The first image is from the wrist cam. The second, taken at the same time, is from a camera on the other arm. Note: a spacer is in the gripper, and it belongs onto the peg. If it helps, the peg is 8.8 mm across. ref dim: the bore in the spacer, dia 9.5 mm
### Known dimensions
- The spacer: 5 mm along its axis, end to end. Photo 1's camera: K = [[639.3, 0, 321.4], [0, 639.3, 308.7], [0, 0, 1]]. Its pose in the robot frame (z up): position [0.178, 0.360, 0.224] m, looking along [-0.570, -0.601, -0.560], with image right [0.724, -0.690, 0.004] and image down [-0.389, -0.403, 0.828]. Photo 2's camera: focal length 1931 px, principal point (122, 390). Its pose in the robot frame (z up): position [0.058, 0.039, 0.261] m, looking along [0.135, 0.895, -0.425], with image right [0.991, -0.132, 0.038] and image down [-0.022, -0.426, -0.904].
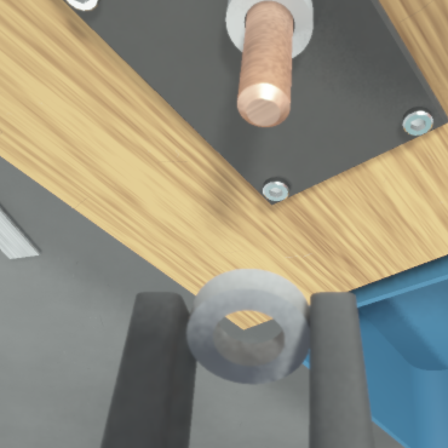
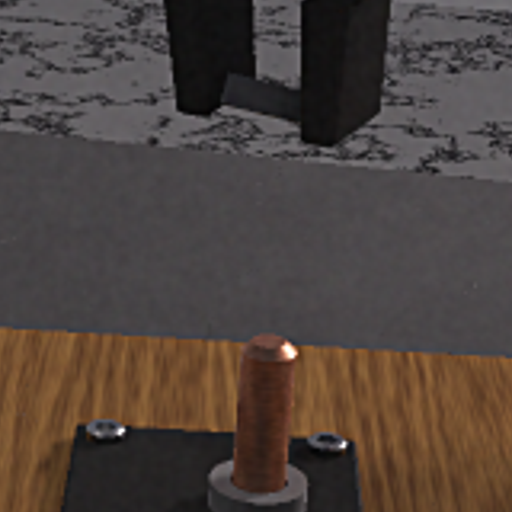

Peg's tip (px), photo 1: (263, 112)
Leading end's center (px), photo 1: (251, 316)
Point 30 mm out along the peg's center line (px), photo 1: (253, 253)
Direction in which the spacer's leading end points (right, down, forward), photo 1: [-0.01, -0.60, 0.80]
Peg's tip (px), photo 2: (269, 341)
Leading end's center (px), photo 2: (273, 116)
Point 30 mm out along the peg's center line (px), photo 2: (283, 162)
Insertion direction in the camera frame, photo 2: [-0.04, 0.90, 0.42]
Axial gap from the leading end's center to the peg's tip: 38.1 mm
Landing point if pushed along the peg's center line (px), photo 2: (256, 348)
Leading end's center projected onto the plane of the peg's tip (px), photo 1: (264, 130)
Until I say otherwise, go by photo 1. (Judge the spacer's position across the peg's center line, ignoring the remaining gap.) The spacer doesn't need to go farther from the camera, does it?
No, it doesn't.
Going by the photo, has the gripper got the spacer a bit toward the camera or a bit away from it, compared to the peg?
A bit away from the camera, 3.8 mm.
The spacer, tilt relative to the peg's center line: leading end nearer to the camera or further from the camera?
Further
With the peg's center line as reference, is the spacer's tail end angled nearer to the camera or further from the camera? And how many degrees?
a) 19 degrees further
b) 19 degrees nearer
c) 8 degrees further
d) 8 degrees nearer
b
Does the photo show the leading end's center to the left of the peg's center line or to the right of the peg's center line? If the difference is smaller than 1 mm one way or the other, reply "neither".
neither
